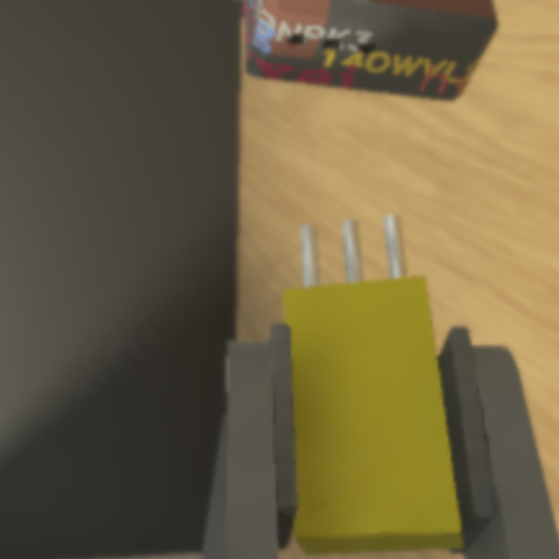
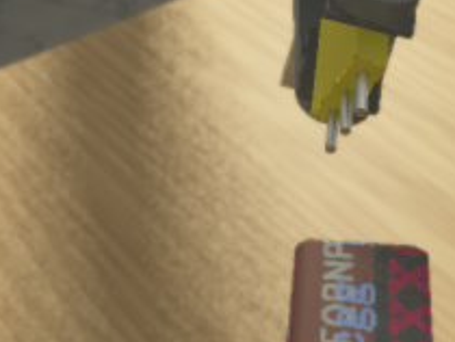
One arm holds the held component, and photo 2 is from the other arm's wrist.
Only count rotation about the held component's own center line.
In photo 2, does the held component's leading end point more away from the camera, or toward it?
Toward
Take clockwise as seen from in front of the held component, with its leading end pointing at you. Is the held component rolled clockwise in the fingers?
Yes
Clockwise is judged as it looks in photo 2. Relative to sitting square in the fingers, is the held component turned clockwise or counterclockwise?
Clockwise
